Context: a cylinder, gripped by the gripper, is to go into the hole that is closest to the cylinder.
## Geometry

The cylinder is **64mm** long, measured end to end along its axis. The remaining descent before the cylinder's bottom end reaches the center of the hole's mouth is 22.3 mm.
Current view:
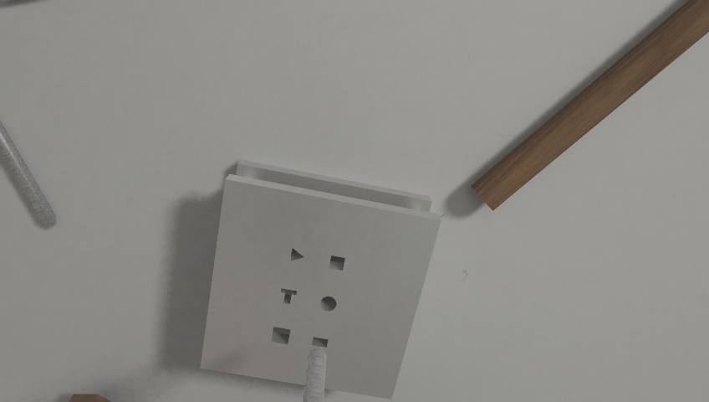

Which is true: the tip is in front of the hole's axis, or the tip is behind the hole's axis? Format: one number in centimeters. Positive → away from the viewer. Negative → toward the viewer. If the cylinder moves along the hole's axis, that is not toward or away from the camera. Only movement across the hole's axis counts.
0.0

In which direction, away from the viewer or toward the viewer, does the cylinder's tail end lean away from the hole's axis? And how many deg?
0°

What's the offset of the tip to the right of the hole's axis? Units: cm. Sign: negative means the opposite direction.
-0.2

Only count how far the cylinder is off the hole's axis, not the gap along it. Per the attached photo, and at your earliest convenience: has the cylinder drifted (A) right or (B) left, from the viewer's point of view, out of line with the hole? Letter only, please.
B
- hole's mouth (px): (328, 303)
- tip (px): (317, 349)
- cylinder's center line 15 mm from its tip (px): (314, 391)
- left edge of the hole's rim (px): (320, 303)
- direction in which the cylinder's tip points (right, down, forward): [-0.01, -0.32, 0.95]
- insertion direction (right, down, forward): [-0.01, -0.32, 0.95]
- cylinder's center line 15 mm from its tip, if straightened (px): (314, 391)
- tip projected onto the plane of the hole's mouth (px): (322, 303)
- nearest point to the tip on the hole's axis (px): (325, 350)
